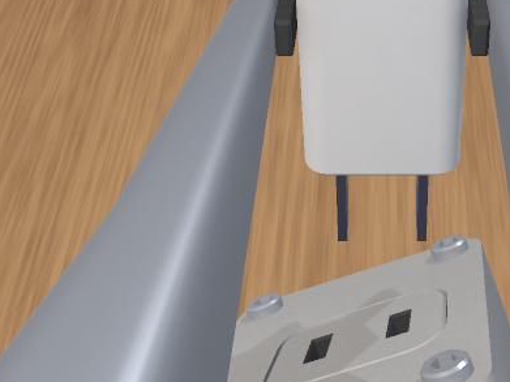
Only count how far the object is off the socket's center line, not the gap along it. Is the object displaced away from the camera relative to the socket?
Yes
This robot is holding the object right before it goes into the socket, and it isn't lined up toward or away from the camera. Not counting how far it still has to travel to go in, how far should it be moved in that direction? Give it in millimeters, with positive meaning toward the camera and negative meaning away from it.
+13 mm
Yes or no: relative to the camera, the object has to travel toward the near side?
Yes
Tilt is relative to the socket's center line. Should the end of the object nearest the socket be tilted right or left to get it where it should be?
right
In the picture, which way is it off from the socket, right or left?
right
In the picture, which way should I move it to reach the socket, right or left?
left
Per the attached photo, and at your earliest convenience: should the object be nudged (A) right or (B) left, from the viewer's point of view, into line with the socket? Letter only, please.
B
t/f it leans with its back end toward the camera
true
